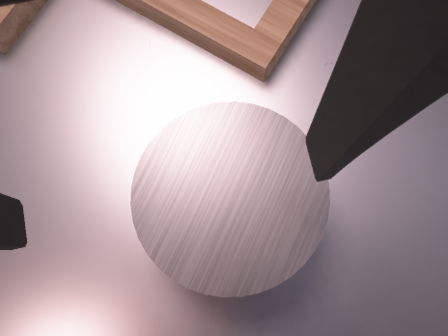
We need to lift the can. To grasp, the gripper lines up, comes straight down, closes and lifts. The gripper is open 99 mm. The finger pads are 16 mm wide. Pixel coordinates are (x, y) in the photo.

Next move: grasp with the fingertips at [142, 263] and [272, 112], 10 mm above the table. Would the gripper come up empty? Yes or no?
No
